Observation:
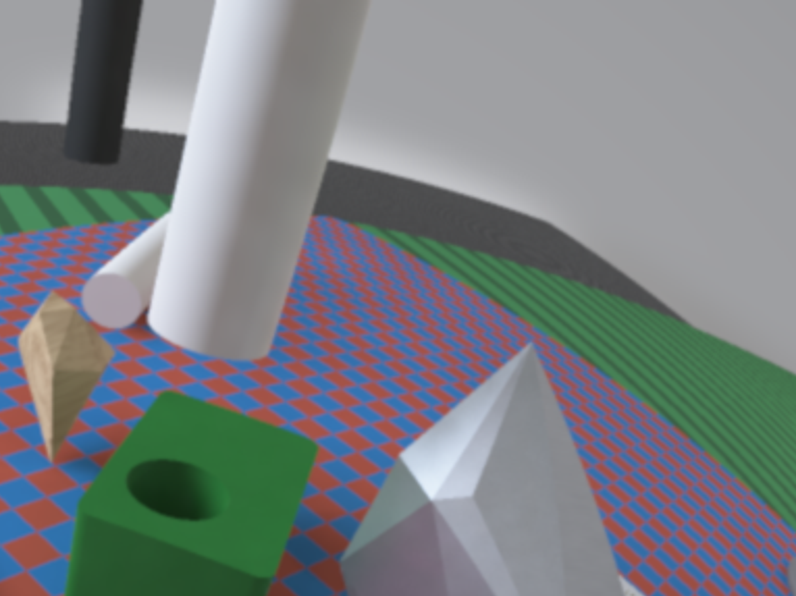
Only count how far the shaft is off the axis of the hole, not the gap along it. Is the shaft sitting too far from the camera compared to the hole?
No
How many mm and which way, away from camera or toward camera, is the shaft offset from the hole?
5.7 mm toward the camera.
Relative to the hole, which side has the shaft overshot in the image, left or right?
Left
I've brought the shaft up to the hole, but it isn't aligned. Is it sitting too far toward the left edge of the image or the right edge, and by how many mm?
The left edge, 1.1 mm
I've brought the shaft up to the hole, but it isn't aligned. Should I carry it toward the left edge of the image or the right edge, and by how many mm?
The right edge, 1.1 mm
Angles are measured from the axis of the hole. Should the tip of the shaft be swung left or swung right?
It should be swung right.
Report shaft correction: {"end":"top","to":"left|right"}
{"end":"top","to":"left"}
